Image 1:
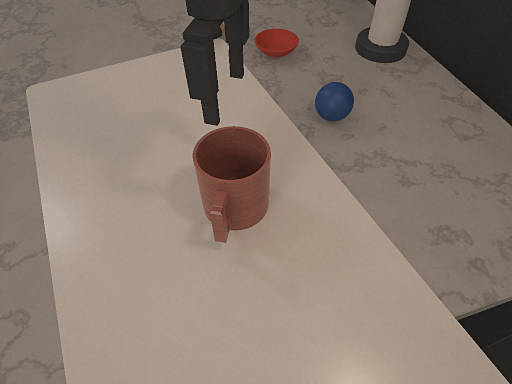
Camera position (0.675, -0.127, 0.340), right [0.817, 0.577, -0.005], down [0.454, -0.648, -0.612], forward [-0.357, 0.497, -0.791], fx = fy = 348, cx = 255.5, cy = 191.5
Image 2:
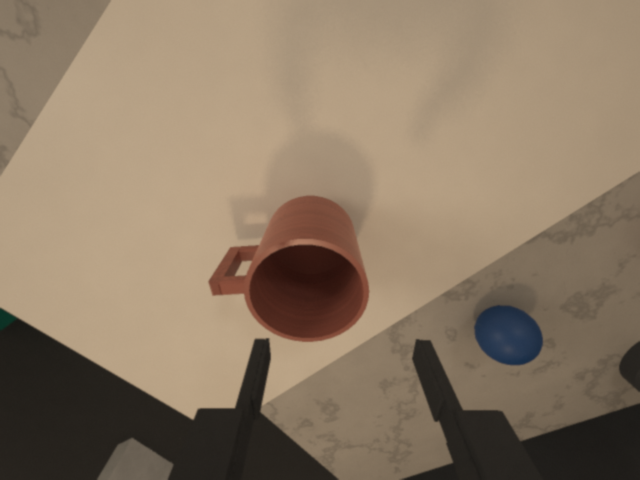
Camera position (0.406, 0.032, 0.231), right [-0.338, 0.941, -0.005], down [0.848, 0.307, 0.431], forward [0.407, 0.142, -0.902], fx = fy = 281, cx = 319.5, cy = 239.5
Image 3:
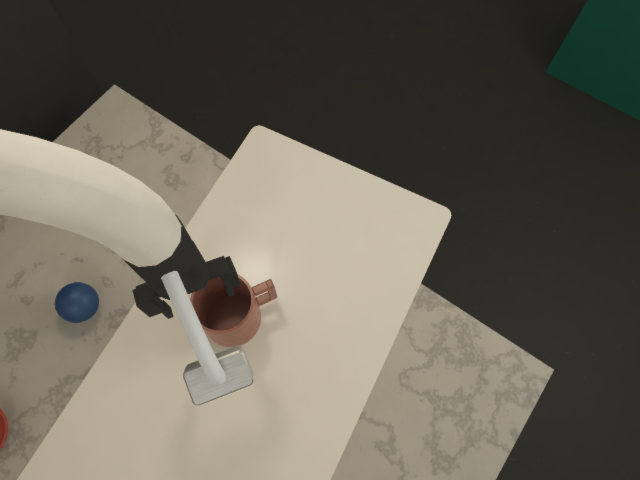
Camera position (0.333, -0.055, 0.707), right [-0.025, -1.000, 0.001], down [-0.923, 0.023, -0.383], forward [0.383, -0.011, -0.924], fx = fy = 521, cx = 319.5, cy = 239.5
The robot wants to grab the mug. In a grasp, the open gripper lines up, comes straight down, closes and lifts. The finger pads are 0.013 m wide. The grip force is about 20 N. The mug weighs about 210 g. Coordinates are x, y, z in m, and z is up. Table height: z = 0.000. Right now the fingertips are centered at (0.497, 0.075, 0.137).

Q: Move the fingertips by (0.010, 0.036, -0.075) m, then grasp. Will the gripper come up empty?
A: No.

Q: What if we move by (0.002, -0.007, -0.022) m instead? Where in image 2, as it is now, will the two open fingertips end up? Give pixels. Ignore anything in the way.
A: (264, 314) and (387, 315)
